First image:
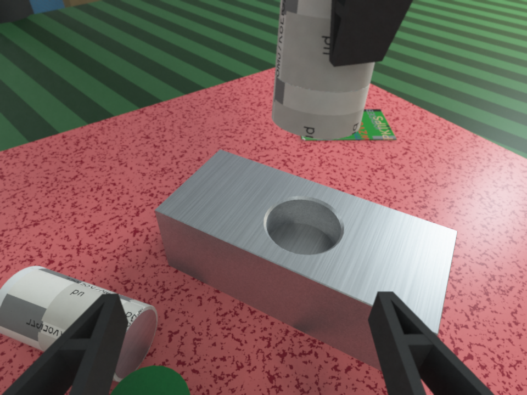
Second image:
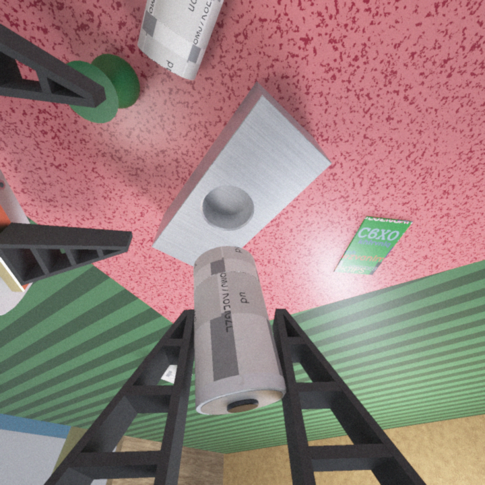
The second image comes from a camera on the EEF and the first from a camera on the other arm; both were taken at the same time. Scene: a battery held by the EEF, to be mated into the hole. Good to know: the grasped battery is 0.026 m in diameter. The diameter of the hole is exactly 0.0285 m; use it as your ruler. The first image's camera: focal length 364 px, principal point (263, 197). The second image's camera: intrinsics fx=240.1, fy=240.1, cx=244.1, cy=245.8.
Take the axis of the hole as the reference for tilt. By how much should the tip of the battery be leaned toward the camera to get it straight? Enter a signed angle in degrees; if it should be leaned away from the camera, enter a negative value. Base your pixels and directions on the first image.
-8.4°

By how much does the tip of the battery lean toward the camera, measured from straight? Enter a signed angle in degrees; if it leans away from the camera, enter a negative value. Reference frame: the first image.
8.4°

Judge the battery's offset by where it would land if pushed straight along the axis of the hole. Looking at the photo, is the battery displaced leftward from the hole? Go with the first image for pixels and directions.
Yes

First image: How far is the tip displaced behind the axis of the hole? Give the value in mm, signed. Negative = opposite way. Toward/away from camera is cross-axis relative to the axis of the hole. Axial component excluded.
-0.4
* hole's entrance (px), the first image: (303, 223)
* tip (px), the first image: (315, 120)
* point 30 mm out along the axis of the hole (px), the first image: (312, 160)
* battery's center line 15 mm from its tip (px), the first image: (323, 68)
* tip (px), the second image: (224, 266)
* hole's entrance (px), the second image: (227, 209)
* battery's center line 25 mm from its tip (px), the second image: (231, 321)
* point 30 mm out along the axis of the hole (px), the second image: (225, 245)
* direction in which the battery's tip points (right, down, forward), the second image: [-0.16, -0.71, 0.69]
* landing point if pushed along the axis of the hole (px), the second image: (227, 208)
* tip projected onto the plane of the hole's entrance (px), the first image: (301, 223)

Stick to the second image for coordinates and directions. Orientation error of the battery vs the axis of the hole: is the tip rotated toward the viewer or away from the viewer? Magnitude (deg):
toward, 3.2°
